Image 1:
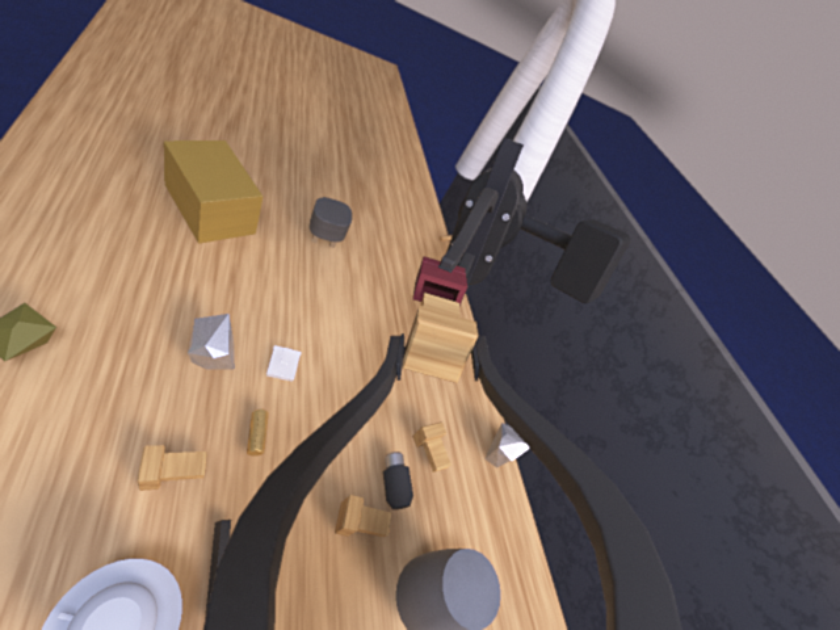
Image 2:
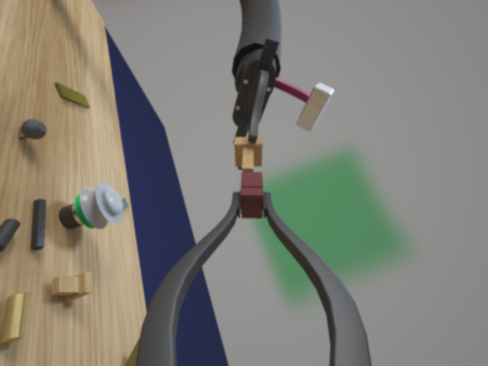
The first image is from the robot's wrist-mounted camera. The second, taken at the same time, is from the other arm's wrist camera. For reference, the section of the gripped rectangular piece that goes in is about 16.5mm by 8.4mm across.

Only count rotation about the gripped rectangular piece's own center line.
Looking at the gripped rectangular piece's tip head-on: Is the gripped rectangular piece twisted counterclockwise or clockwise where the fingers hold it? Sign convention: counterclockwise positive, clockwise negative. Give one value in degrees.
+18

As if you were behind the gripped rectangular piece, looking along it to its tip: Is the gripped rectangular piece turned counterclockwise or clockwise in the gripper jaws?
clockwise

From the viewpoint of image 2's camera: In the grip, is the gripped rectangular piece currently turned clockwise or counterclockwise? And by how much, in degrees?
18 degrees counterclockwise
